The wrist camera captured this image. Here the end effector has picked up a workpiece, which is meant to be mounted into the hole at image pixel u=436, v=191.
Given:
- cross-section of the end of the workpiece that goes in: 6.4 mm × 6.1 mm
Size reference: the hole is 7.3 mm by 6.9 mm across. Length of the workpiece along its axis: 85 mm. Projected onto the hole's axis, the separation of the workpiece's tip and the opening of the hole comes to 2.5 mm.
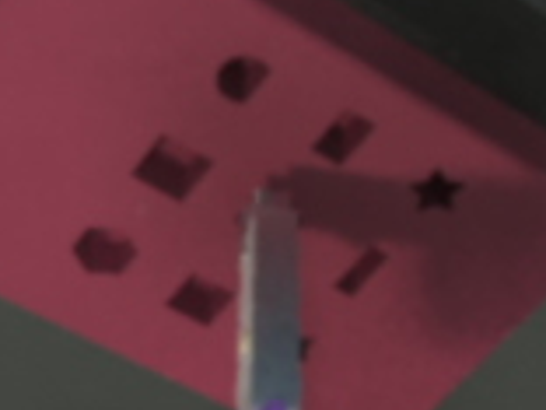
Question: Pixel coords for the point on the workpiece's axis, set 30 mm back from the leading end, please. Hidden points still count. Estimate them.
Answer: (267, 379)

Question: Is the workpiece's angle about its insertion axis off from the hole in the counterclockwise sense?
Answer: Yes.

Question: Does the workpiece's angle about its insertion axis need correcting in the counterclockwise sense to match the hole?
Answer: No.

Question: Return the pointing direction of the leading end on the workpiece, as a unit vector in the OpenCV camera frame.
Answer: [-0.03, -0.58, 0.81]

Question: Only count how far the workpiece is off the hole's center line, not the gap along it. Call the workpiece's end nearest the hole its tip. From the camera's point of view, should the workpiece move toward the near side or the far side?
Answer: Toward the far side.

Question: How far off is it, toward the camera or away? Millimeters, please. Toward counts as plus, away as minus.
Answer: +2.3 mm

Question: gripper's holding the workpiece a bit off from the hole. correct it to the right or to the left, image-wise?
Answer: to the right

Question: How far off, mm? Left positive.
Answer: 19.9 mm

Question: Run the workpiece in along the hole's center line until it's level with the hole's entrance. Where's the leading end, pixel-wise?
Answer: (269, 192)

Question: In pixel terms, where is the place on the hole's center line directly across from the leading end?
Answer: (438, 204)

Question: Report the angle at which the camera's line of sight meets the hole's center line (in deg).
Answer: 37.4 degrees

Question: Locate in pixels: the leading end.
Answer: (269, 204)
